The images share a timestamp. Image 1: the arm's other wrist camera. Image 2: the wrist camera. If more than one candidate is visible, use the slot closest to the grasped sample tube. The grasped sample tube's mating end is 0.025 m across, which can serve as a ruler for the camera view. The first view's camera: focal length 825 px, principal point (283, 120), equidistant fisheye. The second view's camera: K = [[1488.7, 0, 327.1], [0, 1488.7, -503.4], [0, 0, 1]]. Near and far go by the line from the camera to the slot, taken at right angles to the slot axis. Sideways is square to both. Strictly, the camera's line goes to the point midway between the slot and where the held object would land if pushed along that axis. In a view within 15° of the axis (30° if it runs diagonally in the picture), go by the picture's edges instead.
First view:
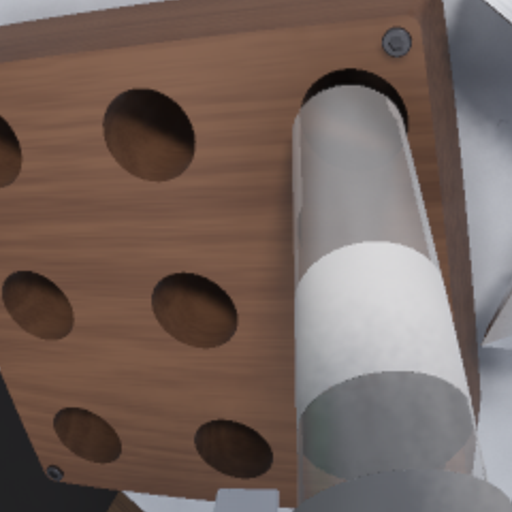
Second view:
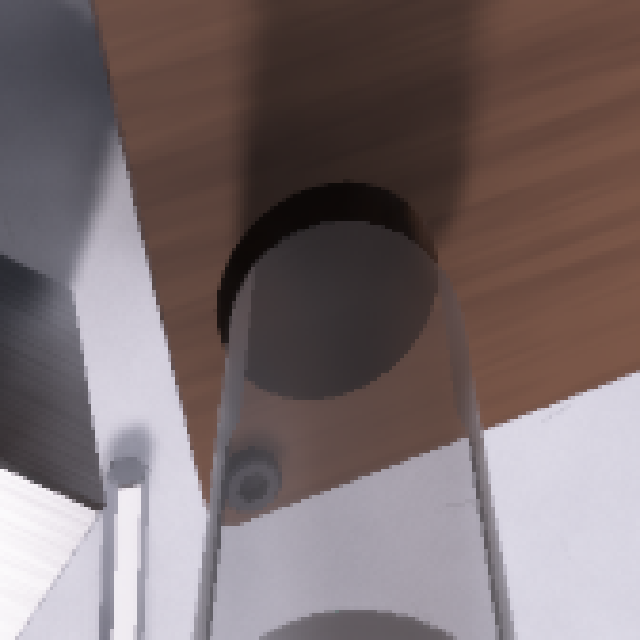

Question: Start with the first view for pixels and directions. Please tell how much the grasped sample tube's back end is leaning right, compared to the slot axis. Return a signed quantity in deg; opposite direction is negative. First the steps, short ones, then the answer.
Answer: Tip at (348, 133)
50 mm back along its center line: (367, 278)
If it were straight, that would be at (291, 247)
The difference has a component of 81.9 px right
At about 5.86 px/mm, that's 81.9 / 5.86 = 14.0 mm
Its back end leans asin(14.0 / 50) = 16° that way, so its tip points left
Final answer: 16
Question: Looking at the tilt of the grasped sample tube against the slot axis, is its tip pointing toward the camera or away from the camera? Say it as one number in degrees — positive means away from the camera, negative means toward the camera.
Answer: 0
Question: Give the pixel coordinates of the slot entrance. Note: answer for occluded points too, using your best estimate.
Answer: (353, 121)
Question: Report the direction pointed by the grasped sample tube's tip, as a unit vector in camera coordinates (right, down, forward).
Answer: [0.00, -0.48, 0.88]
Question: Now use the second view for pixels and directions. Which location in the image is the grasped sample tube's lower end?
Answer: (346, 333)
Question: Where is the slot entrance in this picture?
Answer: (329, 291)
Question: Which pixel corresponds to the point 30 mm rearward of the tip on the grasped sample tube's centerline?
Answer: (351, 528)
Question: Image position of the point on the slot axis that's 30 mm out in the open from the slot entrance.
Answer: (414, 494)
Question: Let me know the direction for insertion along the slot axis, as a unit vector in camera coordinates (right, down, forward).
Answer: [-0.26, -0.11, 0.96]
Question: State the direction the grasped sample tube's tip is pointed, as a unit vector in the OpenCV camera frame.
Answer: [0.00, 0.00, 1.00]
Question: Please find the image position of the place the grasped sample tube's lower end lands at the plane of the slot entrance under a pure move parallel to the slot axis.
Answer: (329, 291)
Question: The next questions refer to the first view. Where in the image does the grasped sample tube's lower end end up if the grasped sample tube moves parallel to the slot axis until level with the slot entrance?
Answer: (353, 121)
